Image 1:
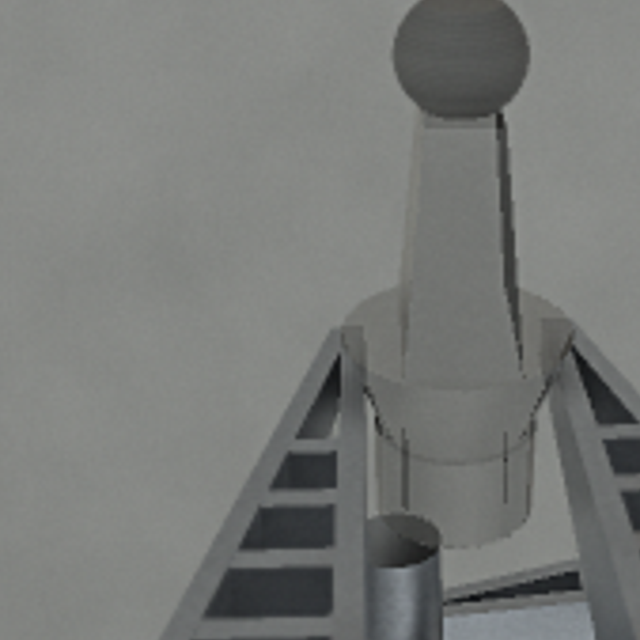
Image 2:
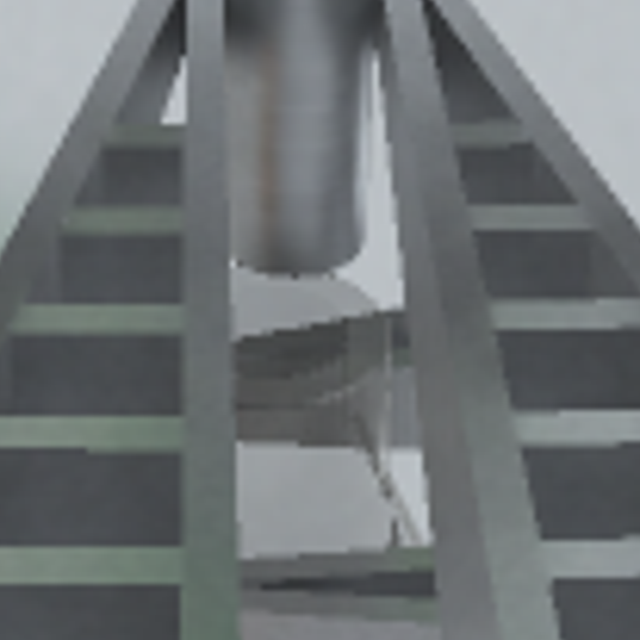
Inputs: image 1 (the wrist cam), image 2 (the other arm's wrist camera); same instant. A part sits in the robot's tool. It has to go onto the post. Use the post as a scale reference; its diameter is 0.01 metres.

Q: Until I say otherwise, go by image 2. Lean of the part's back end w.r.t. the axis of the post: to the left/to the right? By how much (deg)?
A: 1° right
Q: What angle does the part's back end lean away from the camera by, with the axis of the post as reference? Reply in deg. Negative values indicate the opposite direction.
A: -2
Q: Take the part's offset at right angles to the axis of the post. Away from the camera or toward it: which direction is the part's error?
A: Toward the camera.
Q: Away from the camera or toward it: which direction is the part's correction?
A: Away from the camera.
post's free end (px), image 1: (394, 540)
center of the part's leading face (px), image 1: (454, 503)
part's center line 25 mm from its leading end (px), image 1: (458, 294)
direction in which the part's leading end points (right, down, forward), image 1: [0.01, 0.90, 0.44]
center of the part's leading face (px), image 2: (268, 331)
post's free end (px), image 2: (292, 234)
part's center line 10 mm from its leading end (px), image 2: (267, 446)
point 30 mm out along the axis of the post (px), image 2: (282, 553)
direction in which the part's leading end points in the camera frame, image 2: [-0.02, -0.91, -0.42]
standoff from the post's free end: 3.3 mm
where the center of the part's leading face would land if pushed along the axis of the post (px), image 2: (269, 292)
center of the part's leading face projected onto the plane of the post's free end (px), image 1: (454, 527)
